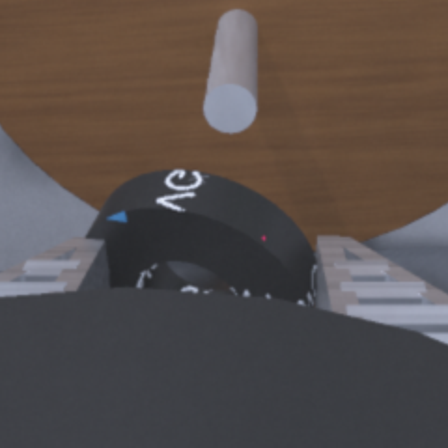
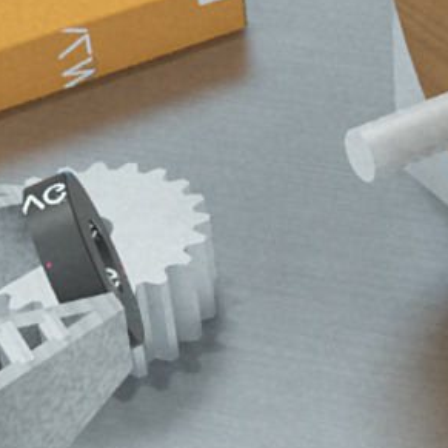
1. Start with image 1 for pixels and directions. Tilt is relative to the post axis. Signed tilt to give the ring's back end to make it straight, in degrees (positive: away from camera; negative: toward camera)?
-17.3°

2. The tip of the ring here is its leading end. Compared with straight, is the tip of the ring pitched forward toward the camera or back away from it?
The tip is pitched forward toward the camera.

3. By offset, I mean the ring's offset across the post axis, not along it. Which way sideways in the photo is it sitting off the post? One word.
left

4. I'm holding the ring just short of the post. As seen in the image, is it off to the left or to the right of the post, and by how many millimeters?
To the left, 1.2 mm

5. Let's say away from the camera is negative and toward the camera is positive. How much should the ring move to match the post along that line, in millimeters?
+1.5 mm

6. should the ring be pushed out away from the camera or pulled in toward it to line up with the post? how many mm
pulled in toward the camera, 1.5 mm

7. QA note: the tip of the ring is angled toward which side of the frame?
Right

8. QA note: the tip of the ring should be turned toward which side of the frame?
Left
